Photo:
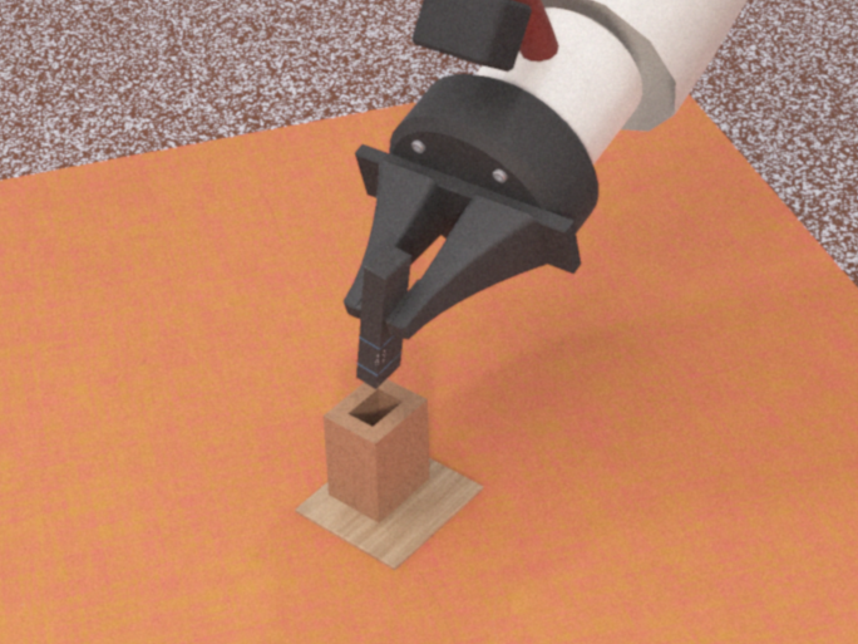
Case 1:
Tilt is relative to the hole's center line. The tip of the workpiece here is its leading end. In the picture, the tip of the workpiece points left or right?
left
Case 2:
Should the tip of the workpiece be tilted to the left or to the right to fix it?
The tip should be tilted to the right.
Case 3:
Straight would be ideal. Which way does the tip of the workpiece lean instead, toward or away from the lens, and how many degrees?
Away from the lens, 9°
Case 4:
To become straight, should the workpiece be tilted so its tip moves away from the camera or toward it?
It should be tilted so its tip moves toward the camera.
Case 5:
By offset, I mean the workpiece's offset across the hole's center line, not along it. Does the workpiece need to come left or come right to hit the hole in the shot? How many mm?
Left, 2 mm
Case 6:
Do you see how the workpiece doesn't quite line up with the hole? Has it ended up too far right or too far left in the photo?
It's ended up too far right.
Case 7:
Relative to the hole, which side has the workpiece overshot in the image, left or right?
Right
